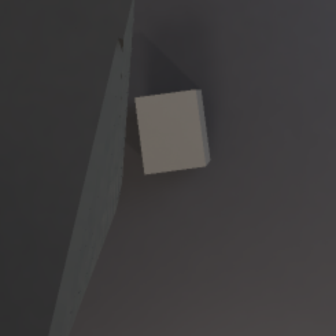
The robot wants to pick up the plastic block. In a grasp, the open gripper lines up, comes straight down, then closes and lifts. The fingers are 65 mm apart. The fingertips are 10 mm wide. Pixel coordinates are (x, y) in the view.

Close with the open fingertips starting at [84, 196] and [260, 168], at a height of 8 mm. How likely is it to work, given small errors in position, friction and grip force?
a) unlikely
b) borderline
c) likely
b
